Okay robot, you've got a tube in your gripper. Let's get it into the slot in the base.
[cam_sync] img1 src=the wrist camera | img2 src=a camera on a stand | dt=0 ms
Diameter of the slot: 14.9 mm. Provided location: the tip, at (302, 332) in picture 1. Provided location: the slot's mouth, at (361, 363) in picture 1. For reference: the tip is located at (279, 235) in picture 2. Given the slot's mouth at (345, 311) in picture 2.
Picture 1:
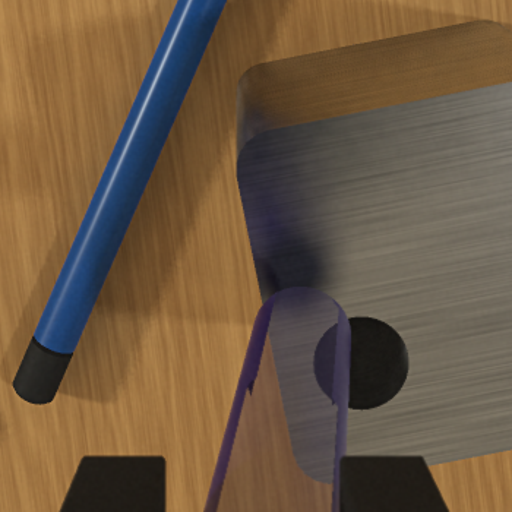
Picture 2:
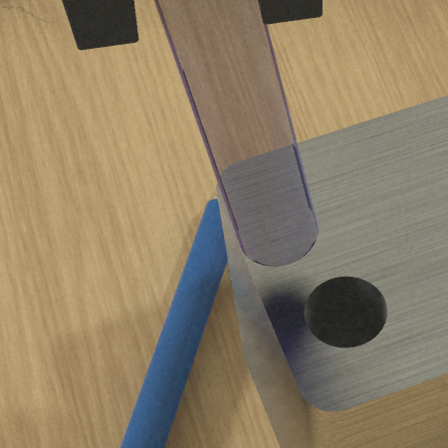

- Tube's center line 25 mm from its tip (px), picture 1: (291, 404)
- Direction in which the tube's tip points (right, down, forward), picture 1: [0.11, -0.05, 0.99]
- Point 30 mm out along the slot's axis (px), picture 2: (342, 216)
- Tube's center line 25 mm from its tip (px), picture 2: (252, 148)
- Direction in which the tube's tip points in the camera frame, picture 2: [0.11, 0.52, 0.85]
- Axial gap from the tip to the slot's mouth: 13 mm
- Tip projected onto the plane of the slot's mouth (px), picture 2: (283, 274)
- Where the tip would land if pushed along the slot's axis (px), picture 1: (297, 301)

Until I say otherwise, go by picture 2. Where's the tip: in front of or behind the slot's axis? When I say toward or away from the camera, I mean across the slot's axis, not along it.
Behind

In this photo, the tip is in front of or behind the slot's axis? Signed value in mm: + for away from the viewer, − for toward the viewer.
9

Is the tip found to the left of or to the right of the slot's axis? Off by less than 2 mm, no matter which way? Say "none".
Left

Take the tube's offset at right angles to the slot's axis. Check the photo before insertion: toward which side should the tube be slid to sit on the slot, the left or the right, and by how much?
The right, 11 mm

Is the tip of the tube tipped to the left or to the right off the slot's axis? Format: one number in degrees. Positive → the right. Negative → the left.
6.2

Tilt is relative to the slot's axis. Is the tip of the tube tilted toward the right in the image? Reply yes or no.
yes
